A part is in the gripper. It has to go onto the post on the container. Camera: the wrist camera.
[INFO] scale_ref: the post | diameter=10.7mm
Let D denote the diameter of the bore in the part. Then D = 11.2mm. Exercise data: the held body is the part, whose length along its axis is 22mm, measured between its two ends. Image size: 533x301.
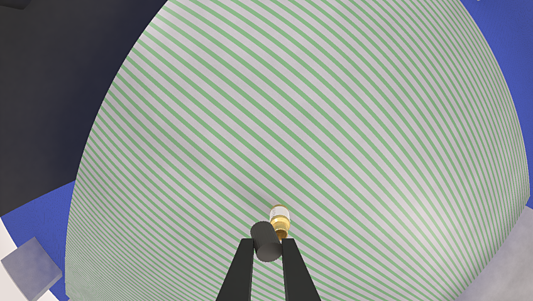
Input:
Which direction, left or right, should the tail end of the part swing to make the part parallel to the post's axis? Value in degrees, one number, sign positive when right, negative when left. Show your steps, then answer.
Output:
Leading end at (261, 230)
20 mm back along its center line: (269, 250)
If it were straight, that would be at (259, 249)
The difference has a component of 9.2 px right
At about 1.78 px/mm, that's 9.2 / 1.78 = 5.2 mm
Its tail end leans asin(5.2 / 20) = 15° that way, so its leading end points left
So: -15

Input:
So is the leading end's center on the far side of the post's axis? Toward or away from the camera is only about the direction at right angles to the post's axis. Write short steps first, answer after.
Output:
Leading end at (261, 230), post at (280, 235)
Gap along the axis ≈ 8.5 mm
Pushed straight on, it lands at (262, 223)
Its miss has a component of 10.7 px to the near side
Scale that way ≈ 1.19 px/mm
Offset = 10.7 / 1.19 = 9.0 mm
So: No

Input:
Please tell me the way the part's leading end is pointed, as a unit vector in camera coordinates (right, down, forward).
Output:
[-0.22, -0.25, 0.94]

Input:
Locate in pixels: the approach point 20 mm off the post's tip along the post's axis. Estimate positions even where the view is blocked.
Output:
(281, 252)
